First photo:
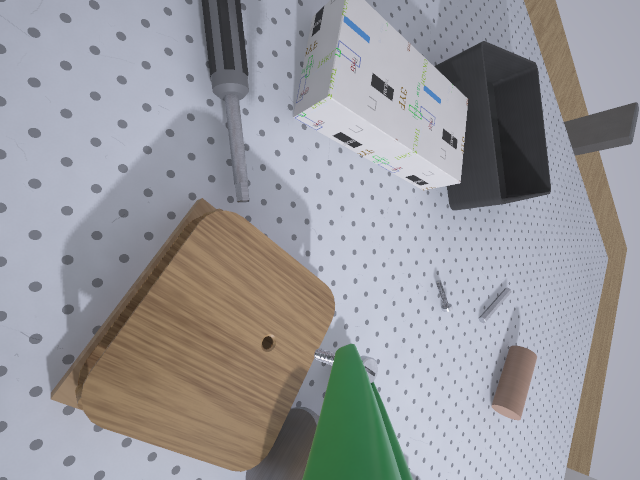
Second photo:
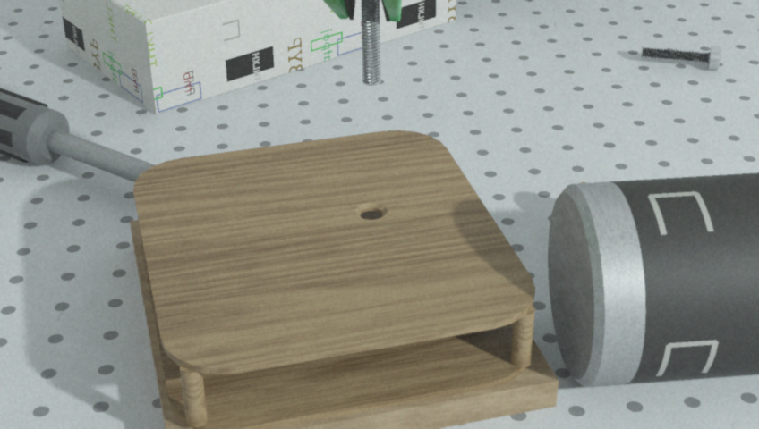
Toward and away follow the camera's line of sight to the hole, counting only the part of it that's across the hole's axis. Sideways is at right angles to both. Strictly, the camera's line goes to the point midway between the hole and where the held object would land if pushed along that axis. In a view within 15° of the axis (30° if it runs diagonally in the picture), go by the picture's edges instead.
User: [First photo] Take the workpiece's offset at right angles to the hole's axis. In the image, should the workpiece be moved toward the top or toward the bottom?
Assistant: Bottom
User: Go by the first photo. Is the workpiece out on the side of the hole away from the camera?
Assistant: Yes
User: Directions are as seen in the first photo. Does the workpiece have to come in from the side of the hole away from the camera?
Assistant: Yes
